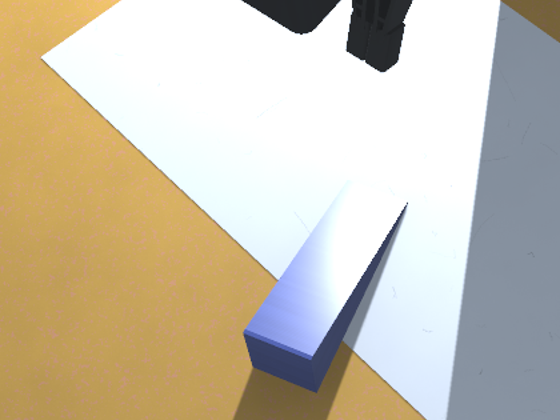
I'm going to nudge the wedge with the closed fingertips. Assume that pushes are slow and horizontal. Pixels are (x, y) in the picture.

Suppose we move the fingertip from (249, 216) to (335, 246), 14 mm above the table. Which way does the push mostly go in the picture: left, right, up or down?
right

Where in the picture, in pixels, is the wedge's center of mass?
(318, 297)

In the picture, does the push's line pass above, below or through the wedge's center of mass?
Above it

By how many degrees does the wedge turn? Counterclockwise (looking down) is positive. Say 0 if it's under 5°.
-24
